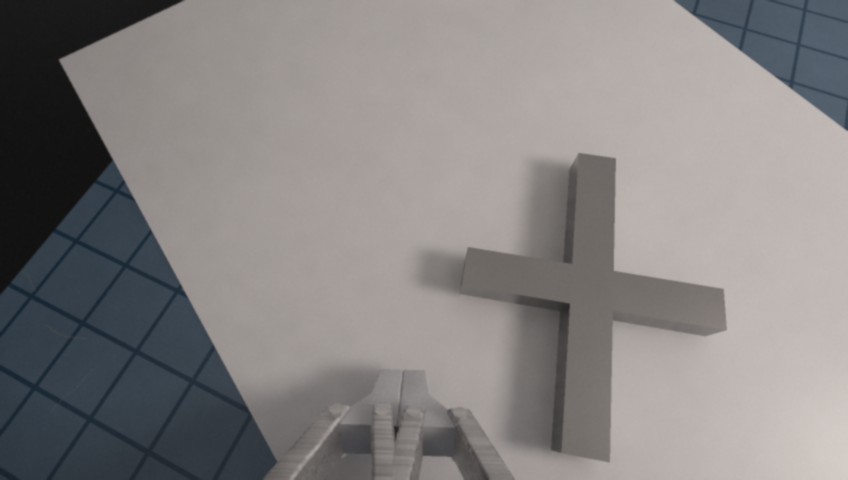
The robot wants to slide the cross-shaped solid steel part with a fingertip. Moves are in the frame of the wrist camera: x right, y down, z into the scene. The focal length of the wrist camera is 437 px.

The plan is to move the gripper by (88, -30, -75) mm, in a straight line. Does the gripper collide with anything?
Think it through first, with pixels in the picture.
Path of the gripper's tip: (403, 383) to (803, 357)
Height above the table: 9 mm to 89 mm
Nothing is in the way.
Answer: No
